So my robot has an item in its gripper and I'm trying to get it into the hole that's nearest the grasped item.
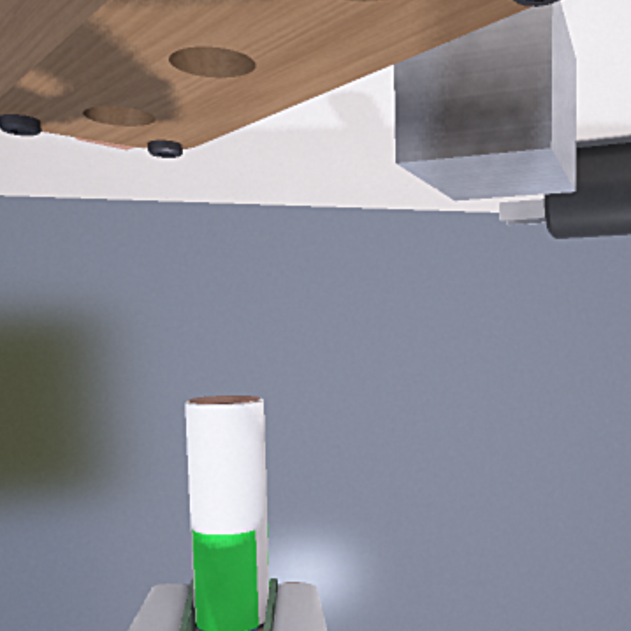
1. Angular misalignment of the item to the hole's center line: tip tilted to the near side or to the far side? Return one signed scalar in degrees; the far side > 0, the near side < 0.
-1

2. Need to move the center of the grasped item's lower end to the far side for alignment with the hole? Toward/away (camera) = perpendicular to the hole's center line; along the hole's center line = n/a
Yes

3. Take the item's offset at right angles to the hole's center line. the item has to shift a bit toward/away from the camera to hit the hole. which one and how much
away, 2.8 mm

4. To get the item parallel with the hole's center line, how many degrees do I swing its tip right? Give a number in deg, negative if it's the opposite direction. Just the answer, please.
0

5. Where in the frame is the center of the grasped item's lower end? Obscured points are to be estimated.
(224, 398)

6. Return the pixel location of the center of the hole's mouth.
(212, 63)

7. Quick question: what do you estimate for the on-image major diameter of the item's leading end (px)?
75

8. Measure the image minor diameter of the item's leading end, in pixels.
7

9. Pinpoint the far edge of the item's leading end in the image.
(224, 395)

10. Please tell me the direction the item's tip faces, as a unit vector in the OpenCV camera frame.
[-0.01, -0.99, -0.13]

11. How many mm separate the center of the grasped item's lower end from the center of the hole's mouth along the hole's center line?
45.0 mm

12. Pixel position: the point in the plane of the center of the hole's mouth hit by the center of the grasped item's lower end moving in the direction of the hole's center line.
(208, 54)

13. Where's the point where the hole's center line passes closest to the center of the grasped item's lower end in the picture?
(228, 396)

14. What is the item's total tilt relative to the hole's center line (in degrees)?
1
